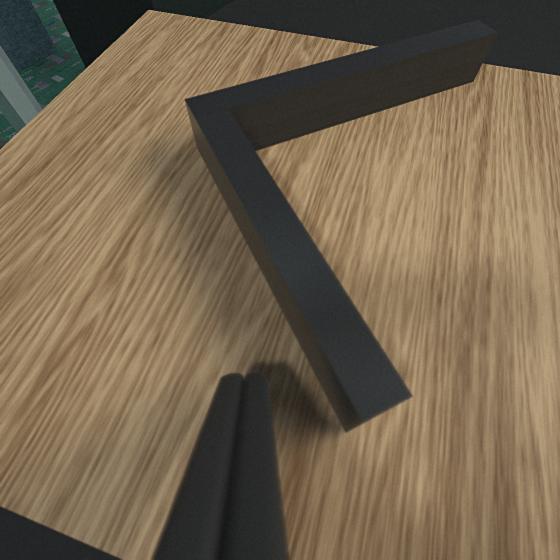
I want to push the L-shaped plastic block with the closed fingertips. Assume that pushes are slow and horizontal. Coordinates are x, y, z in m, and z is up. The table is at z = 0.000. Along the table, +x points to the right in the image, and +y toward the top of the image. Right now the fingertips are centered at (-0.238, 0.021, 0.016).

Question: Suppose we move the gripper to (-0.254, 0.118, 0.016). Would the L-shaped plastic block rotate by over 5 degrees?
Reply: No.

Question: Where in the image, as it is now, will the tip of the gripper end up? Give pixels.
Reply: (218, 151)
